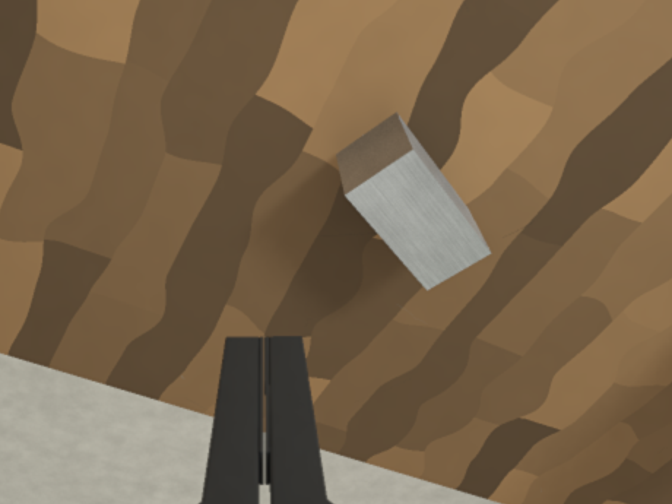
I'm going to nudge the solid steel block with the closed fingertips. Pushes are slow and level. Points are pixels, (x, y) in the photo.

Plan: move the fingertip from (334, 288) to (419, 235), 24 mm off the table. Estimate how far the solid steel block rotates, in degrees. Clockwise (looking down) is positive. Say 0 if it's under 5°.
-27
